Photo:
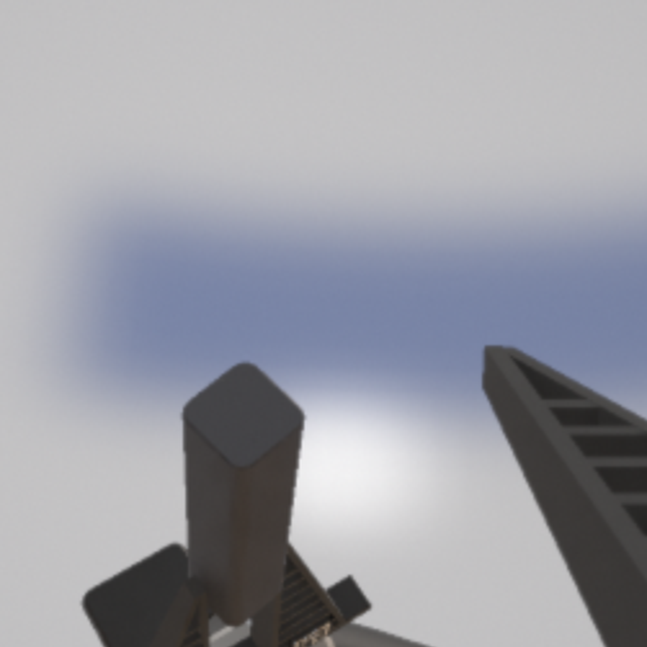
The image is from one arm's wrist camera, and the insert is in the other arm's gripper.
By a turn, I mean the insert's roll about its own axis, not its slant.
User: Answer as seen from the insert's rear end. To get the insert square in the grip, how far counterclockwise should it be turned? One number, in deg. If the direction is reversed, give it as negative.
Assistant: 11.1

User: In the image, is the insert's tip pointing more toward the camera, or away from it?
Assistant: toward

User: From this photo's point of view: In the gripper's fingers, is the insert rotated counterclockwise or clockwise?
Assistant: counterclockwise

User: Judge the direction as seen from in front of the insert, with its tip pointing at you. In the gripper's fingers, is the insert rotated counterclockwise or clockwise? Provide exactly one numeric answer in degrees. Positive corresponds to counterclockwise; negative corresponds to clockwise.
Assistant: 11.1

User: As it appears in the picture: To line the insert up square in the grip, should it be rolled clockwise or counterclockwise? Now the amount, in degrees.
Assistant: 11.1 degrees clockwise
